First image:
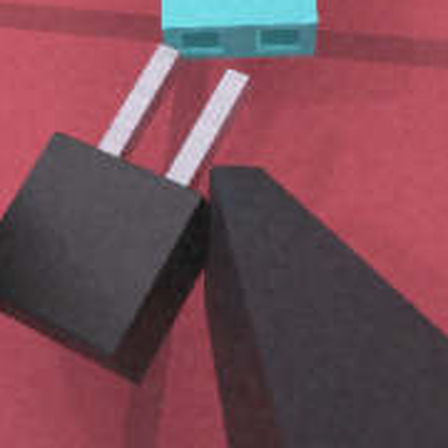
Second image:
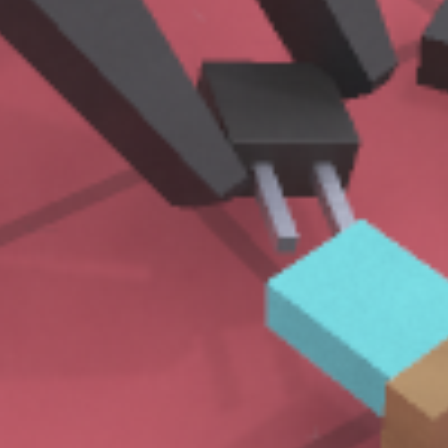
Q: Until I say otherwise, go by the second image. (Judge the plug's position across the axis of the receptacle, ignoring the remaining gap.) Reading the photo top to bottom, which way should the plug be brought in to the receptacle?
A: Toward the bottom
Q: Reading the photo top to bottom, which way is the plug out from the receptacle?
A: Toward the top
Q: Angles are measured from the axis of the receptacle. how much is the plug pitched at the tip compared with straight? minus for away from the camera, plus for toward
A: +18.9°
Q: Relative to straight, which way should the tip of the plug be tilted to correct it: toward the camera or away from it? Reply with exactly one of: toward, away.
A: away
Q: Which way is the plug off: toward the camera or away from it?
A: Away from the camera, 1.7 mm.
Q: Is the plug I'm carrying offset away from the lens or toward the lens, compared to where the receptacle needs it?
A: It's offset away from the lens.
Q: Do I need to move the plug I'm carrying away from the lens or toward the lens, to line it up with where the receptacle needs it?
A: I need to move it toward the lens.
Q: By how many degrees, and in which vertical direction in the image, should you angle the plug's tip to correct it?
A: 22.4° up
